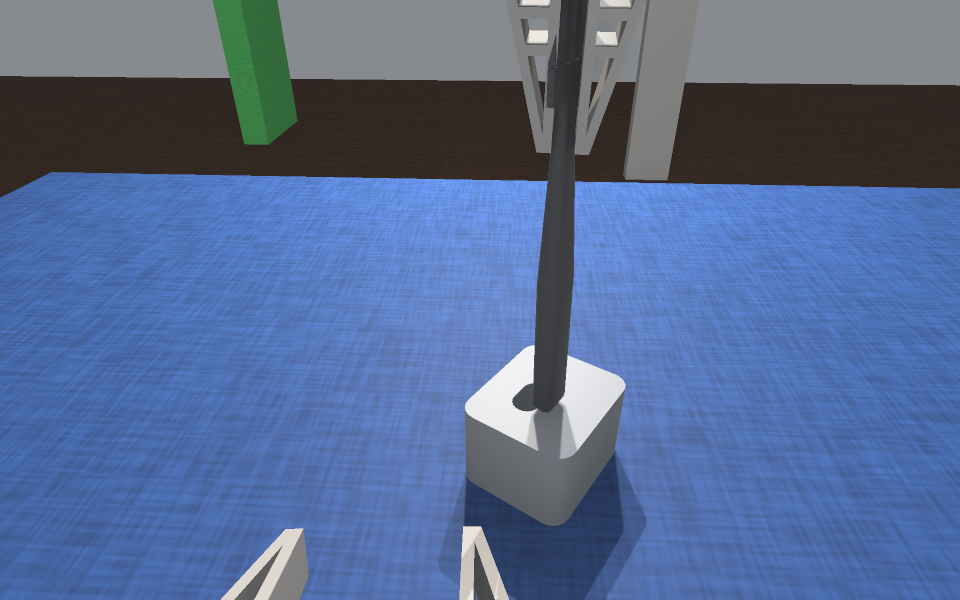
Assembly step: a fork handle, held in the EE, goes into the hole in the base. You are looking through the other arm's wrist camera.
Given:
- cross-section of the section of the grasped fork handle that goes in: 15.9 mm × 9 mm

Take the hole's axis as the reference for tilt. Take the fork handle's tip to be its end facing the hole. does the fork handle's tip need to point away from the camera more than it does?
no
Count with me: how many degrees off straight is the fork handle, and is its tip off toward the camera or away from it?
2 degrees, away from the camera.
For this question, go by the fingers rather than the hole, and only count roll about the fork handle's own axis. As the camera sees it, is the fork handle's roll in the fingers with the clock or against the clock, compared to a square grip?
with the clock
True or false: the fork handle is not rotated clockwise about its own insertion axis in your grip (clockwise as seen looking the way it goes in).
False
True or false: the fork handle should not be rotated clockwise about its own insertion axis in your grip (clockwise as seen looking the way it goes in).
True
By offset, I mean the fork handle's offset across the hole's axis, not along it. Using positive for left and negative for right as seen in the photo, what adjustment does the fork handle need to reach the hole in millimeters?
+7.0 mm
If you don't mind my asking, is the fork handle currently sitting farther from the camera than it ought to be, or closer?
closer
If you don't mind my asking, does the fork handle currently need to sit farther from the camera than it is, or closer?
farther
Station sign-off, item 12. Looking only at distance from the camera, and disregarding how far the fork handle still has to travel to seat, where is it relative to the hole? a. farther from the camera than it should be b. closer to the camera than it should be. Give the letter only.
b
